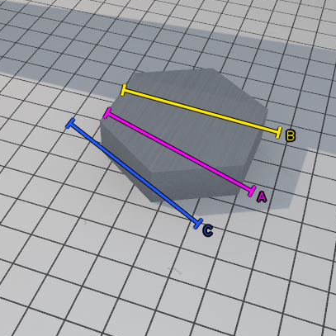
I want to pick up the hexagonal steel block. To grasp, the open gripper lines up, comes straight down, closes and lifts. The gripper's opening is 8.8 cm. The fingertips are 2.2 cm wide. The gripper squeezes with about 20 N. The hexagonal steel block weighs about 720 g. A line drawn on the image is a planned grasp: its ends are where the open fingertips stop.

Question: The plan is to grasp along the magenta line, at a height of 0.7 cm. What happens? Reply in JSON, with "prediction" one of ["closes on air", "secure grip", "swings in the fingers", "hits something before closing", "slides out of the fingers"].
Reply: {"prediction": "secure grip"}
